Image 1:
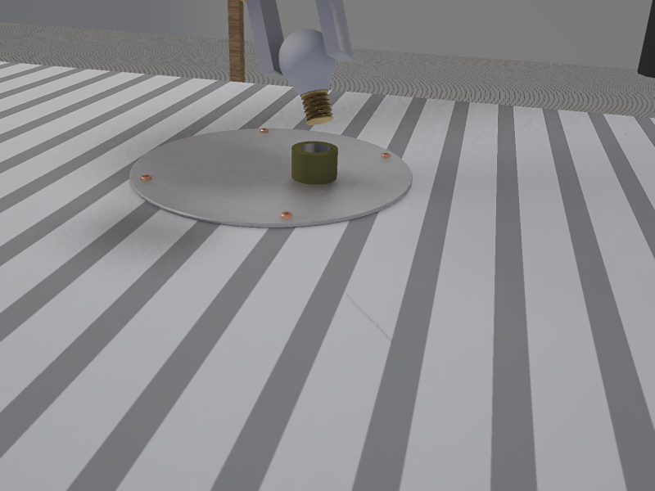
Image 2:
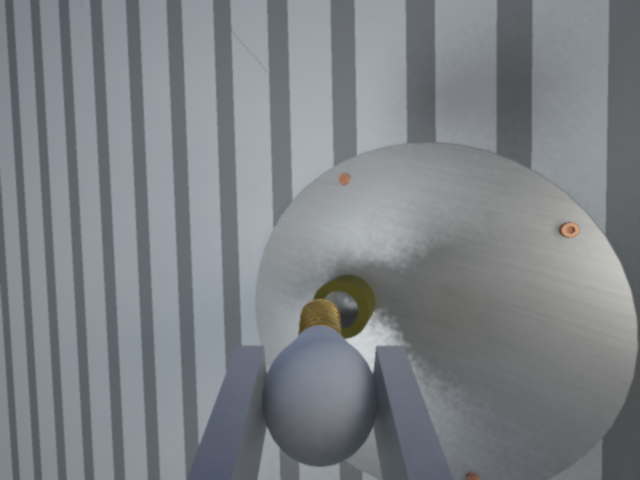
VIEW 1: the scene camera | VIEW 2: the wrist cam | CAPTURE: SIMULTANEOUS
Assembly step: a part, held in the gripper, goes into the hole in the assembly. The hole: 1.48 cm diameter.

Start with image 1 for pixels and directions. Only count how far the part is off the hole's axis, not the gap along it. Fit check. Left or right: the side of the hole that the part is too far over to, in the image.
Right
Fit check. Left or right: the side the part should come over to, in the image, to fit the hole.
Left
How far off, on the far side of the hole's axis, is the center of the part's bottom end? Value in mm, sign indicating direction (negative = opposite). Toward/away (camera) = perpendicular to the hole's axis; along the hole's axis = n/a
-3
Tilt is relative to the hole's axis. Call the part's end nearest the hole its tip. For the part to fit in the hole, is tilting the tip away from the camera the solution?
Yes
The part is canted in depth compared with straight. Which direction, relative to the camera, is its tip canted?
Toward the camera
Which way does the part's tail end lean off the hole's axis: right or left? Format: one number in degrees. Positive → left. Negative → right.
13
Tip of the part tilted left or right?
Right
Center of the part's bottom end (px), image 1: [320, 121]
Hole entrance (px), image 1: [314, 148]
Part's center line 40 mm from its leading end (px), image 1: [303, 40]
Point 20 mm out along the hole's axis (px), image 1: [315, 108]
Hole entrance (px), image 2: [339, 309]
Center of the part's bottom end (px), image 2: [319, 314]
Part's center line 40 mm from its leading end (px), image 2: [319, 431]
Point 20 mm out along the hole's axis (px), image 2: [321, 326]
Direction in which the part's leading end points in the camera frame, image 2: [0.00, -0.39, 0.92]
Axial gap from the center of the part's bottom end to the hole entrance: 14 mm
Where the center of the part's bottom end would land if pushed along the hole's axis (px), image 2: [332, 304]
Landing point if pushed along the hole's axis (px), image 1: [319, 149]
